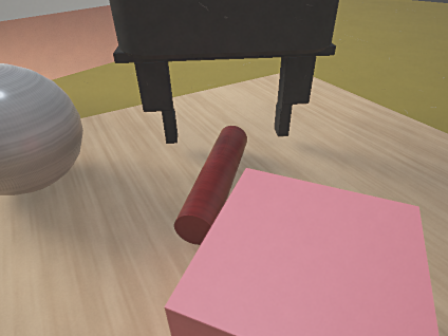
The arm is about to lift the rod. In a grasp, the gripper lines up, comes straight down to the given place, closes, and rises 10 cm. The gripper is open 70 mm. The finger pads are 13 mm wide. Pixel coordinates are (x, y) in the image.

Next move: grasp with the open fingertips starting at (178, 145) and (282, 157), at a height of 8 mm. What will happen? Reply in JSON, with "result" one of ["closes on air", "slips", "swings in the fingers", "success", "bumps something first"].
{"result": "success"}
